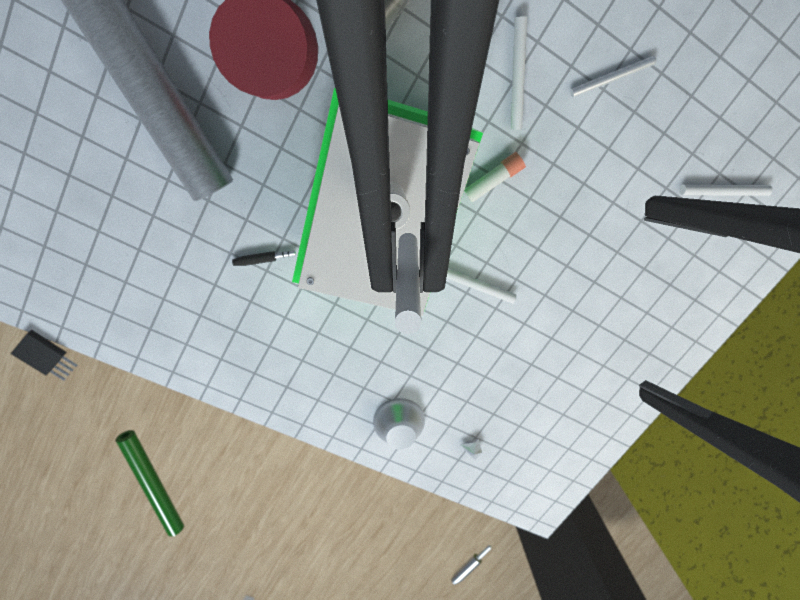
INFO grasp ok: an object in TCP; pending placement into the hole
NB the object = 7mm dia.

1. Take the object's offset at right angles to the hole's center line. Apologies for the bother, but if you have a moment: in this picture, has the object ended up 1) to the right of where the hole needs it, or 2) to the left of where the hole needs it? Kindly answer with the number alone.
1
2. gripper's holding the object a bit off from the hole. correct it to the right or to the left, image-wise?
to the left
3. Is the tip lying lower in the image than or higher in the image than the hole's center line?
lower
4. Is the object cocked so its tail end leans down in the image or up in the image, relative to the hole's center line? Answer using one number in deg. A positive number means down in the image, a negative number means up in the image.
2
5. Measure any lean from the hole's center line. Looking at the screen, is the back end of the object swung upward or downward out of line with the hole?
downward
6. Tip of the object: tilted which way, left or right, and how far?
5° to the right
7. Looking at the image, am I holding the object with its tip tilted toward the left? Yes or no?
No
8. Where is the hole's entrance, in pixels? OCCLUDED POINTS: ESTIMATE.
(391, 211)
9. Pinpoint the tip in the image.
(408, 241)
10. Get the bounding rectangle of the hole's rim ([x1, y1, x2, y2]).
[381, 202, 401, 221]
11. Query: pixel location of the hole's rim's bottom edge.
(391, 221)
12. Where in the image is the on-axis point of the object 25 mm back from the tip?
(408, 268)
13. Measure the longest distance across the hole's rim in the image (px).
20
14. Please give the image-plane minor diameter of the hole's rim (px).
20
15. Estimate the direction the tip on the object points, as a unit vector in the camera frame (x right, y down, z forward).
[0.01, -0.44, 0.90]
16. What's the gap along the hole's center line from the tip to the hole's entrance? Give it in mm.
Hard to tell when looking along the axis: about 31 to 55 mm. A side view would settle it.
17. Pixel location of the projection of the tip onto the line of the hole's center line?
(398, 239)
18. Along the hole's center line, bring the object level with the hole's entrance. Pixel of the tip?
(399, 213)
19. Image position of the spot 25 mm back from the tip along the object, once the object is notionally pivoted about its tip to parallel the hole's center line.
(415, 265)
